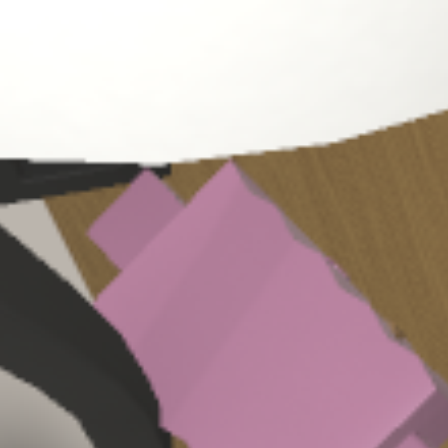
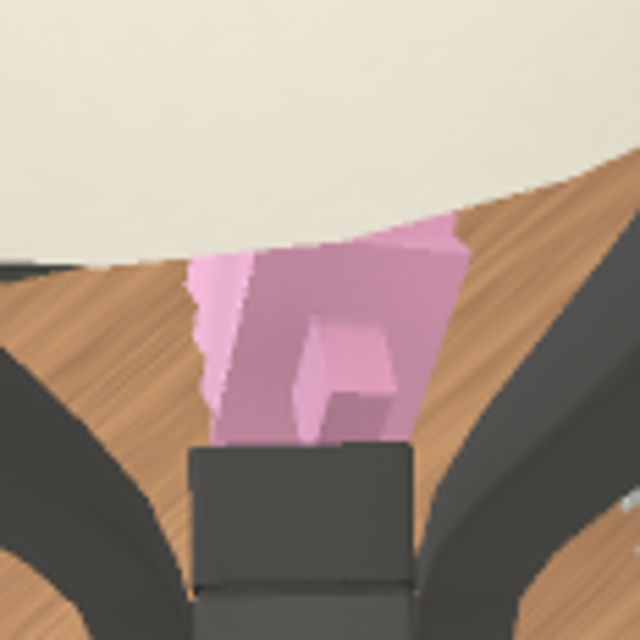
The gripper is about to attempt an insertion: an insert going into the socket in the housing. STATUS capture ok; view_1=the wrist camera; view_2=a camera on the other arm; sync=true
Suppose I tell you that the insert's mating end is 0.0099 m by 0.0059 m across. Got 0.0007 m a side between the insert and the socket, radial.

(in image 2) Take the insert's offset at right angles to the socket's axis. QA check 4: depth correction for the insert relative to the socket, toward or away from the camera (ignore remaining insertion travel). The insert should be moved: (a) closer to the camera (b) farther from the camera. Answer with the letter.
a
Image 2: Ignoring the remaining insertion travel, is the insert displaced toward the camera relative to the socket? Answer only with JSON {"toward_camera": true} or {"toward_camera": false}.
{"toward_camera": false}
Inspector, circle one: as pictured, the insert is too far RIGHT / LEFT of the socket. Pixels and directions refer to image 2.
Right
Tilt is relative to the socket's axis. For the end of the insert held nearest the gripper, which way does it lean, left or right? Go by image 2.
left
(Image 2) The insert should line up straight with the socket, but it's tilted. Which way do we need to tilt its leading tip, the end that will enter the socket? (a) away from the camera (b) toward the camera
a
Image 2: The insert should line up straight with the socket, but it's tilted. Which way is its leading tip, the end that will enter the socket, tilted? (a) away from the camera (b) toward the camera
b
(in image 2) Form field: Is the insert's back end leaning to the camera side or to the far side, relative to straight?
The back end leans 31° to the far side.
